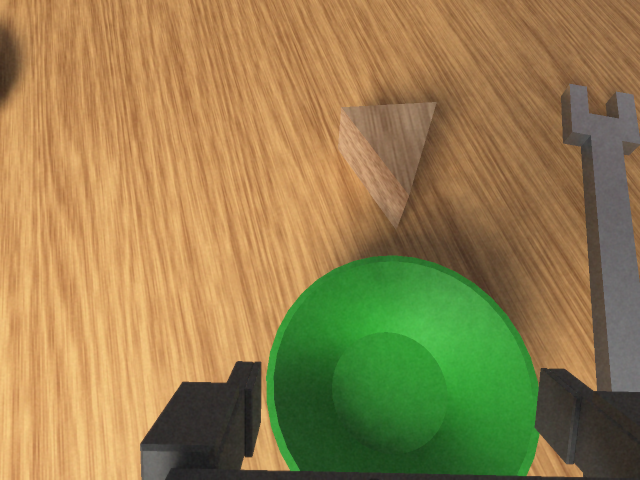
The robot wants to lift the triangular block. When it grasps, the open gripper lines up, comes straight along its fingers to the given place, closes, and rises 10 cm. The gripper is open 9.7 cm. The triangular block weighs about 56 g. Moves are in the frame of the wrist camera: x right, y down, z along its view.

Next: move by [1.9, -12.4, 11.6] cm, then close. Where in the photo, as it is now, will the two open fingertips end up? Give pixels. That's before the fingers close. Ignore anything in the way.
[317, 127] and [470, 130]

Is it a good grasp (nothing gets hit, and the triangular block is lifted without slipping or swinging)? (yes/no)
no

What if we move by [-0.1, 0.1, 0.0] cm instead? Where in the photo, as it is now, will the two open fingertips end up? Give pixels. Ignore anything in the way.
[257, 394] and [533, 400]

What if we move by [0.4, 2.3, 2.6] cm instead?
[279, 423] and [513, 429]

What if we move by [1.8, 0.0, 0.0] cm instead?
[311, 391] and [586, 397]

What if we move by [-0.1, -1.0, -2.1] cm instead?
[248, 385] and [570, 392]

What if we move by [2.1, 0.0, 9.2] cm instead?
[319, 333] and [489, 337]

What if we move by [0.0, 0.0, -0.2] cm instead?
[260, 393] and [540, 400]
